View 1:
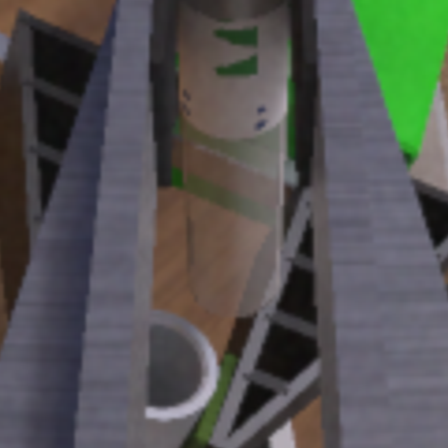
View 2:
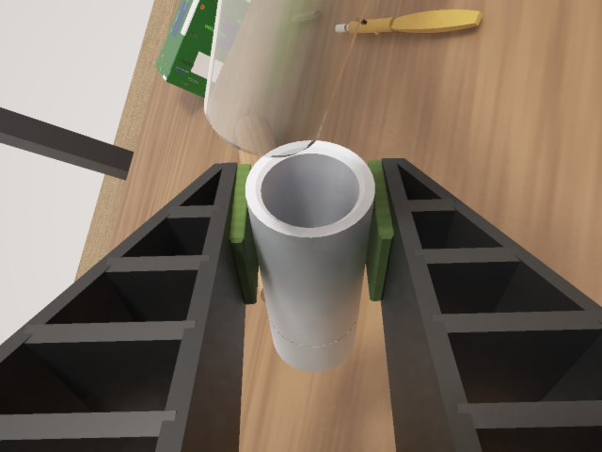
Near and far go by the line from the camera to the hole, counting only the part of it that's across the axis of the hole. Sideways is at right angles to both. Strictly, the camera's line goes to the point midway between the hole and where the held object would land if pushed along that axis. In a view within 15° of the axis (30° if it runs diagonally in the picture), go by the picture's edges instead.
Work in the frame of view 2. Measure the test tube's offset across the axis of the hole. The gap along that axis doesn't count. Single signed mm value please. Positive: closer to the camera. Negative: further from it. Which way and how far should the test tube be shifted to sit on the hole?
-6
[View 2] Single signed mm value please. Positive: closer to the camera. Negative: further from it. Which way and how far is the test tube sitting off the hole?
6
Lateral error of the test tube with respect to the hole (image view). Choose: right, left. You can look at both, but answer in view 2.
Left
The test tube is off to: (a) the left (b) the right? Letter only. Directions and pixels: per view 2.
a
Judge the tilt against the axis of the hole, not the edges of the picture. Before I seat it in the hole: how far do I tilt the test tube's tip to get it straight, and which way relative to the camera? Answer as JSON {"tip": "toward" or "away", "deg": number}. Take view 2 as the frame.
{"tip": "away", "deg": 2}
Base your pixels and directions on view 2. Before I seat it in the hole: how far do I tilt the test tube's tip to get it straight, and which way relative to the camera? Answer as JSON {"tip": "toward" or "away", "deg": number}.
{"tip": "away", "deg": 2}
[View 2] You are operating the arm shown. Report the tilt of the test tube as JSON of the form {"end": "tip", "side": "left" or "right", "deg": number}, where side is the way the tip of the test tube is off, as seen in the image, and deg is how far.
{"end": "tip", "side": "left", "deg": 17}
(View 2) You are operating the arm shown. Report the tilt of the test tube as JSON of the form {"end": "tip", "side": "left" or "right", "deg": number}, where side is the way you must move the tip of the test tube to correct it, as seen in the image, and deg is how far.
{"end": "tip", "side": "right", "deg": 17}
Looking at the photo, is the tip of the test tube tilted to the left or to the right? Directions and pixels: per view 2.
To the left.
